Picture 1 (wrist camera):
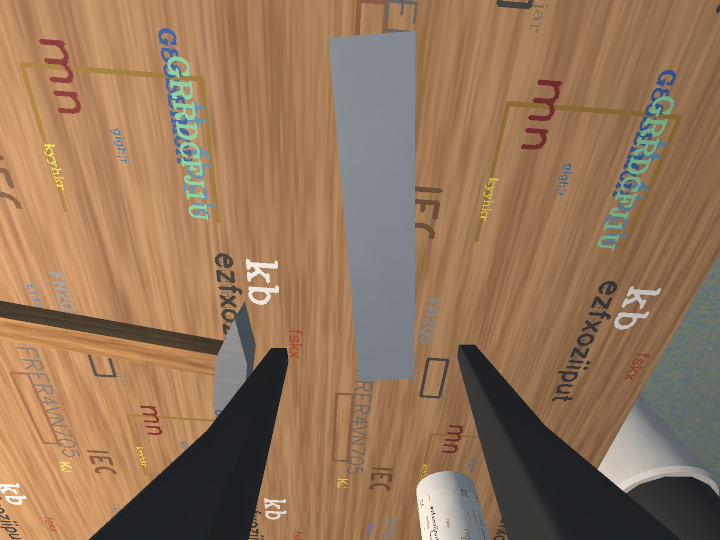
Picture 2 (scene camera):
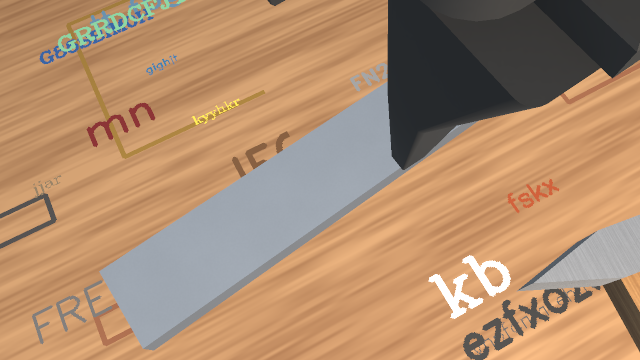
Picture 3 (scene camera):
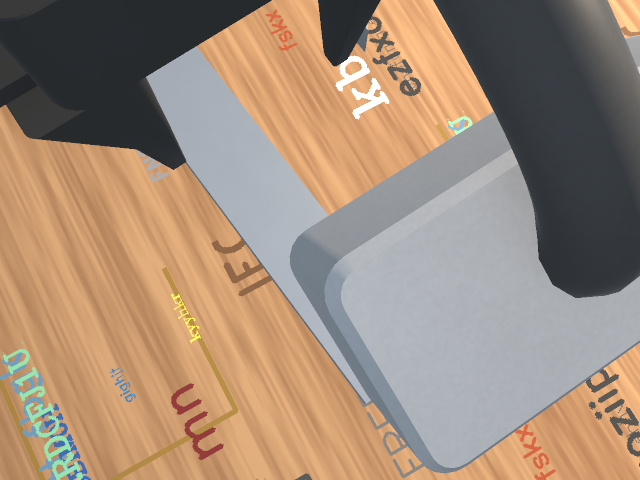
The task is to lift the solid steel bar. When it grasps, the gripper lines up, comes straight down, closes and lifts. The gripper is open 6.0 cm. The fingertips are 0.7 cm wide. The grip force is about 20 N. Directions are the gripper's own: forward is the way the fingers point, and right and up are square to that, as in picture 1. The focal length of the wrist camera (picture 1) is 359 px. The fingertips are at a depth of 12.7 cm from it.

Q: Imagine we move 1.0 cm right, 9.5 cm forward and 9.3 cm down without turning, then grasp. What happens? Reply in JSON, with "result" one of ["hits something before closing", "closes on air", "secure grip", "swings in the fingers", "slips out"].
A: {"result": "swings in the fingers"}

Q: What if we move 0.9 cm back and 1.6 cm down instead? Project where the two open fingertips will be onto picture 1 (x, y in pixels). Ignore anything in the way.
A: (288, 408) and (460, 405)

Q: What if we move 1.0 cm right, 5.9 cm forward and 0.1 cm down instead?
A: (331, 279) and (451, 276)
